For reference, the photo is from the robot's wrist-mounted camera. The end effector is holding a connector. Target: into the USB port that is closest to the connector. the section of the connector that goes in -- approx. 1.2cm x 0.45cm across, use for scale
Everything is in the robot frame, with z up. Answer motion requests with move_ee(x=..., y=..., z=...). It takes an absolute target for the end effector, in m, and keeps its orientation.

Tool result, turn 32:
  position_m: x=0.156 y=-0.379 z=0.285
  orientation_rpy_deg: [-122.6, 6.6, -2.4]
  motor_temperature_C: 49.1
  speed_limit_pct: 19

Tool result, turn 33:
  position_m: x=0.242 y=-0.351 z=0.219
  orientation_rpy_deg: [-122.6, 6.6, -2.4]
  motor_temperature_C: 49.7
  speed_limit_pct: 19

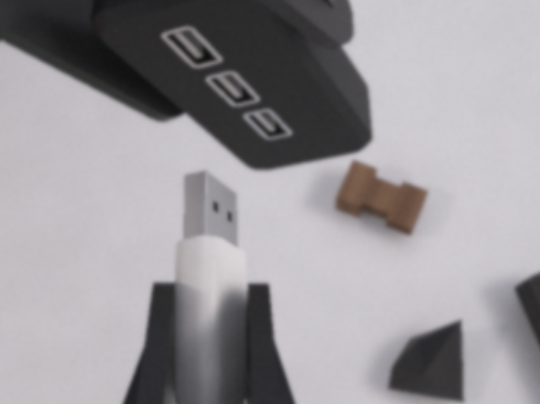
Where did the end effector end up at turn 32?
x=0.156 y=-0.379 z=0.285
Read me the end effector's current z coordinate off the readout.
0.219
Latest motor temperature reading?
49.7 C
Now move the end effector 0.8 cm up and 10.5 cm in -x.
move_ee(x=0.137, y=-0.351, z=0.227)
